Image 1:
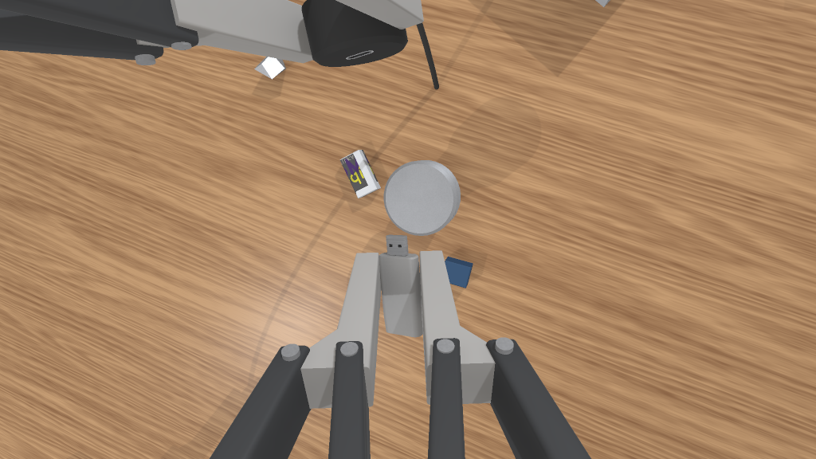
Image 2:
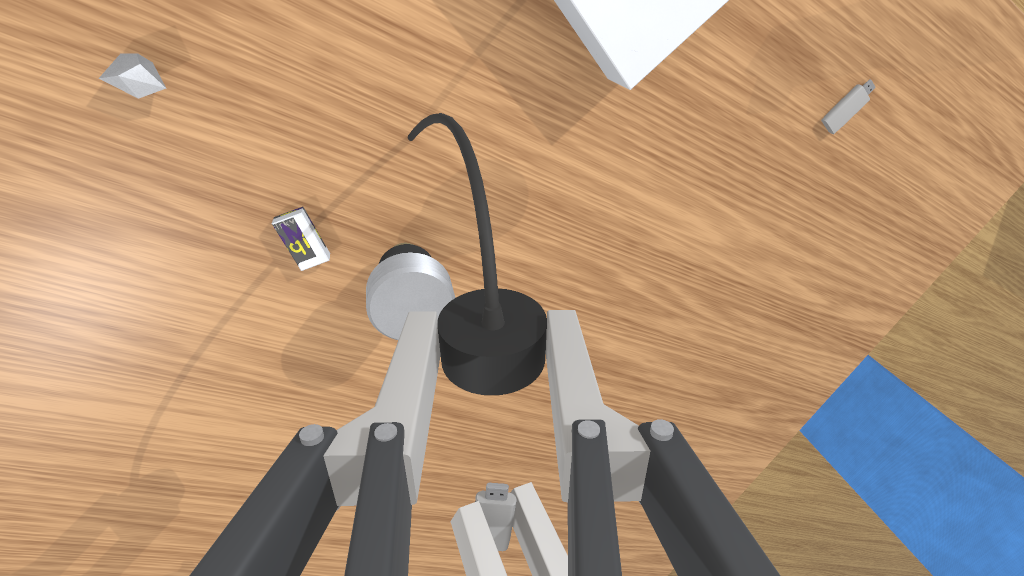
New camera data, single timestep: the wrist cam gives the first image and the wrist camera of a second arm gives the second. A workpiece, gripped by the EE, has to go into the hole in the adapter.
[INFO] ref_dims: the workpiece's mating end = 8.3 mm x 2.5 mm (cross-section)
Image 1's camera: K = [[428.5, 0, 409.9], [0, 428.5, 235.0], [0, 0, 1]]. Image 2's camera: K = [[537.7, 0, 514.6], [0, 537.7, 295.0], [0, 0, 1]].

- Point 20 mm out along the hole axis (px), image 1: (372, 118)
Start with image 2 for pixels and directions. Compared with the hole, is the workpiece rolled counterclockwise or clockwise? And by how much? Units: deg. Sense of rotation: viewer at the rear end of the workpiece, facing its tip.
Counterclockwise, 2°
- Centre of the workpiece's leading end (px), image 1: (396, 235)
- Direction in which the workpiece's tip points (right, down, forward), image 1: [-0.08, -0.97, -0.21]
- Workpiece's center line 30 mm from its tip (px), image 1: (403, 315)
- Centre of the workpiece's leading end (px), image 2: (497, 485)
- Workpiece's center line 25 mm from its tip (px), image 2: (492, 526)
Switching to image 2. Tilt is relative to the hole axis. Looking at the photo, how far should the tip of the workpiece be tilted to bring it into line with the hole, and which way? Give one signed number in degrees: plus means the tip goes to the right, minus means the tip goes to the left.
-6°
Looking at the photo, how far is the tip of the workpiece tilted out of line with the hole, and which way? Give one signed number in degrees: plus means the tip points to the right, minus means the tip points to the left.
6°
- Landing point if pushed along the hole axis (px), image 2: (494, 364)
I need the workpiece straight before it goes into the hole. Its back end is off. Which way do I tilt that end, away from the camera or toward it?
Away from the camera.
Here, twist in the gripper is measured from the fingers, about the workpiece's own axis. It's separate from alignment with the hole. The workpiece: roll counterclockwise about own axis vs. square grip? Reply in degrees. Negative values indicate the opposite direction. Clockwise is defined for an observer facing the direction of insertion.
29
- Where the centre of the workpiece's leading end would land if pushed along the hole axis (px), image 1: (359, 54)
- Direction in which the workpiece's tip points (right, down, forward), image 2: [0.10, -0.84, -0.54]
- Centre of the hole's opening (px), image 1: (359, 54)
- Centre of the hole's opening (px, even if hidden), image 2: (494, 364)
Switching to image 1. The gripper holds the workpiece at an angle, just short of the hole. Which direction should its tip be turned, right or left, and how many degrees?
Left, 6 degrees
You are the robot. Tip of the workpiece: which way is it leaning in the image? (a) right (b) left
a
